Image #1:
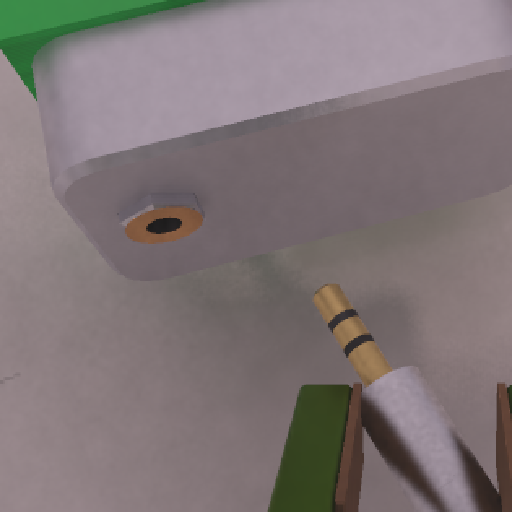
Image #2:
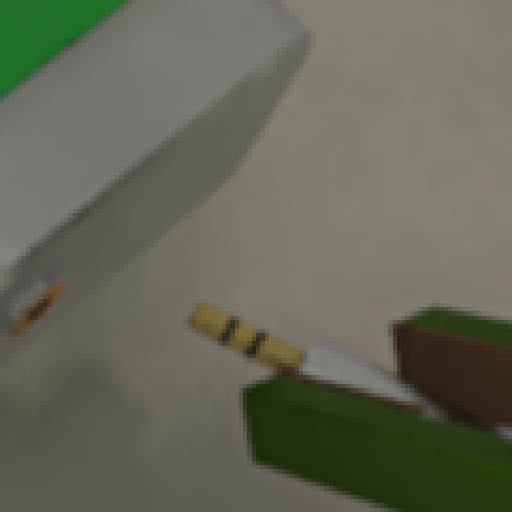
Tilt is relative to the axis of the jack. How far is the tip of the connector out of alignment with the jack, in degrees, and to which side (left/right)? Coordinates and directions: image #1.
15 degrees, left
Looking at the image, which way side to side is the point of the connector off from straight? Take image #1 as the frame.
Left
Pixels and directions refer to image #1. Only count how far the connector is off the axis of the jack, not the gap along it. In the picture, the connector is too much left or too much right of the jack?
Too much right
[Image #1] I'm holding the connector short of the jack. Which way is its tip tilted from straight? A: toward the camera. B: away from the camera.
B
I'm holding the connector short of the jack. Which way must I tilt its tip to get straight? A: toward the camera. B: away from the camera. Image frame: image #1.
A
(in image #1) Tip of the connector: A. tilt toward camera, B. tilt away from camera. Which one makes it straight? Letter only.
A
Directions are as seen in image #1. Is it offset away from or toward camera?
Away
